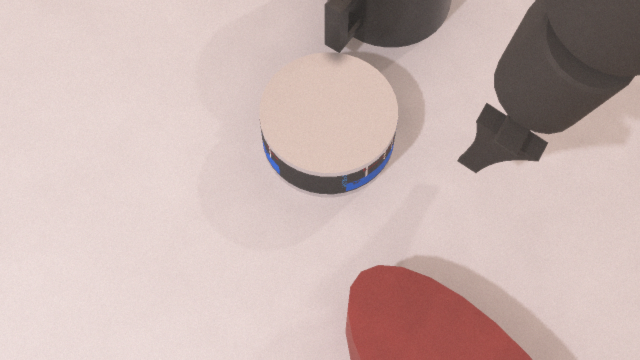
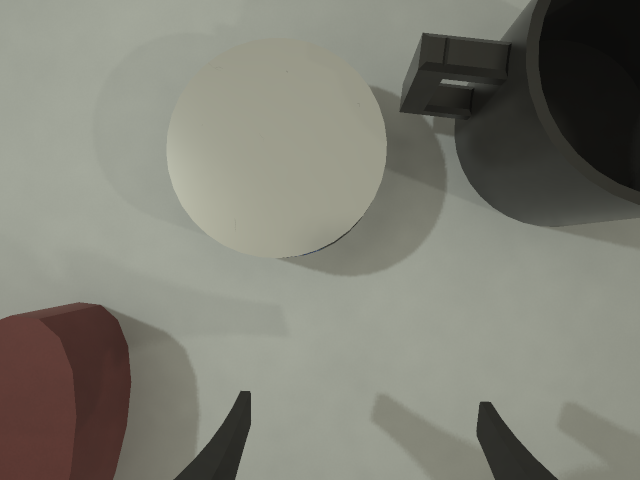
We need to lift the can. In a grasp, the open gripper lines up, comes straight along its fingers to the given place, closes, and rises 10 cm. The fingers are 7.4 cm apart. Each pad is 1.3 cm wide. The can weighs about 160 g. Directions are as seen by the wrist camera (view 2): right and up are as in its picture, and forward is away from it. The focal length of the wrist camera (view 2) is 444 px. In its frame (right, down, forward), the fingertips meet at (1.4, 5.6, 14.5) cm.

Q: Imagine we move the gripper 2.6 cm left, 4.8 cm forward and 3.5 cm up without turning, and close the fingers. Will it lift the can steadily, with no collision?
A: No.

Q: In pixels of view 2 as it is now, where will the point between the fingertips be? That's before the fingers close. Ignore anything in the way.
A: (291, 289)

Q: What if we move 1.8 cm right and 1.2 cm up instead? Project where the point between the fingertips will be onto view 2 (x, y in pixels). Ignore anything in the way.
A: (417, 376)

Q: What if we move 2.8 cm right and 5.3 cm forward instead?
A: (414, 365)
